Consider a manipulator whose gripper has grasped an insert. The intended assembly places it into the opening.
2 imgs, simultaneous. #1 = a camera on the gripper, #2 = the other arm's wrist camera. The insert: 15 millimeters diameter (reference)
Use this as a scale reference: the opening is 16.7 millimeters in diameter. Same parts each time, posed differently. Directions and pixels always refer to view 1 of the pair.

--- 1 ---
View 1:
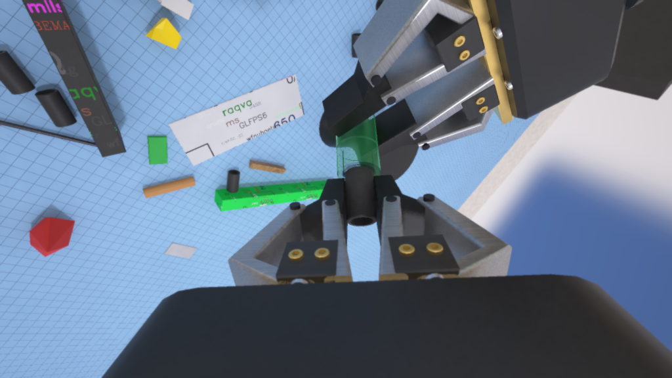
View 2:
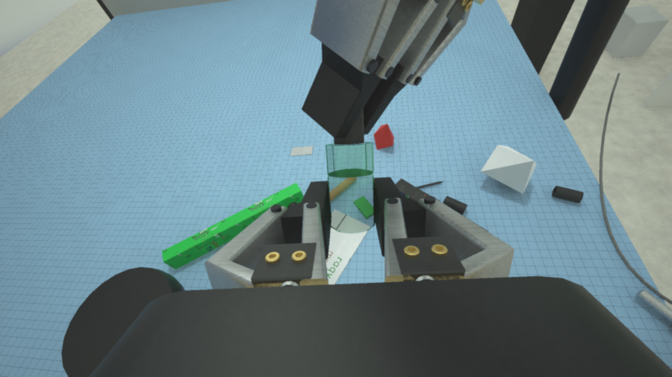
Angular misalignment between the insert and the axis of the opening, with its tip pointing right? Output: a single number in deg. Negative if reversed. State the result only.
0

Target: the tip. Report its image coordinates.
[358, 173]

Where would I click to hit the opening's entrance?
[358, 173]

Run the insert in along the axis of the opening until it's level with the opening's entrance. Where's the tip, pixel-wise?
[358, 173]

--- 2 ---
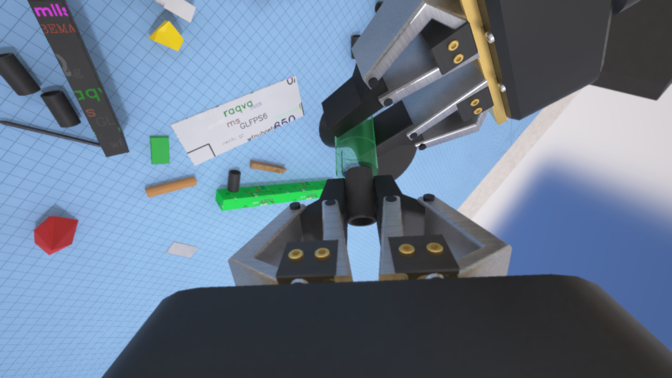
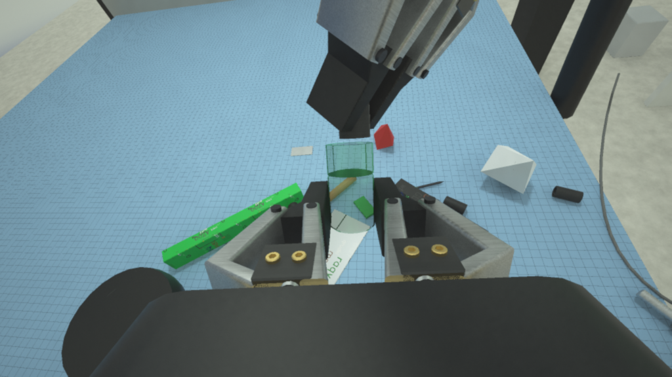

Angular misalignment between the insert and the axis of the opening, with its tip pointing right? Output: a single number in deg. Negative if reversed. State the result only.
0

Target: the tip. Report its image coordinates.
[358, 173]

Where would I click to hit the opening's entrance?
[356, 172]

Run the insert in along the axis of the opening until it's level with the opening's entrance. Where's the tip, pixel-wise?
[358, 169]
